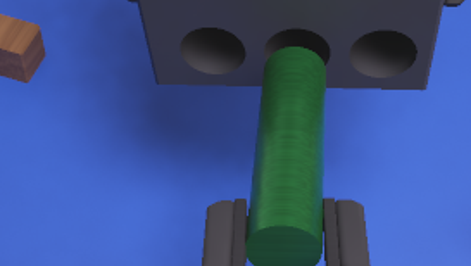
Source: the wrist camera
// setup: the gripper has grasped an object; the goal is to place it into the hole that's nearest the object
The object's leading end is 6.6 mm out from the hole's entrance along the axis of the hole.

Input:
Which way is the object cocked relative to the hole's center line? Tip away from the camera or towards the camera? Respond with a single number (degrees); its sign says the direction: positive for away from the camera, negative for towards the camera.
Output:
10
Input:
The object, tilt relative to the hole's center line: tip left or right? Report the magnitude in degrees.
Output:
0 deg
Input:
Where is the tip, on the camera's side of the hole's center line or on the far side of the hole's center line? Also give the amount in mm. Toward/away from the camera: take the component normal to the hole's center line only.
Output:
camera's side, 0.1 mm
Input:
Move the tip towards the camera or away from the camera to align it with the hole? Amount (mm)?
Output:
away, 0.1 mm
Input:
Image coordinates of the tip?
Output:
(294, 72)
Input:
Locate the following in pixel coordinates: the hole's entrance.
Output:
(297, 53)
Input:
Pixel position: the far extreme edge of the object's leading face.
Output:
(293, 97)
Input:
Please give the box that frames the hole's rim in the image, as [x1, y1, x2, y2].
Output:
[264, 28, 330, 75]
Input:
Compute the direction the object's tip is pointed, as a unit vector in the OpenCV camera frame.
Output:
[0.08, -0.74, 0.67]
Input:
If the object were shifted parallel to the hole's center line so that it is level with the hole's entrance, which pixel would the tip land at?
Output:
(295, 52)
